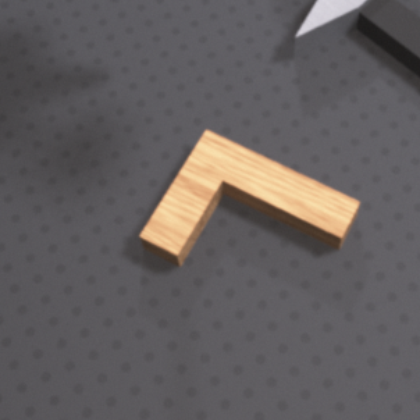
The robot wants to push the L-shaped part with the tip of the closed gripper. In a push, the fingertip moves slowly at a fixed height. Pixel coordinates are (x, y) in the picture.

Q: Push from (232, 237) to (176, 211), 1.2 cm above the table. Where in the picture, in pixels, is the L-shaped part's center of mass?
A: (241, 197)

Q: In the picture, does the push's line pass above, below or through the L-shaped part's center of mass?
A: Below it

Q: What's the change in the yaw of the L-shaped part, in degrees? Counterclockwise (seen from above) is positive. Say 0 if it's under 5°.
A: -14
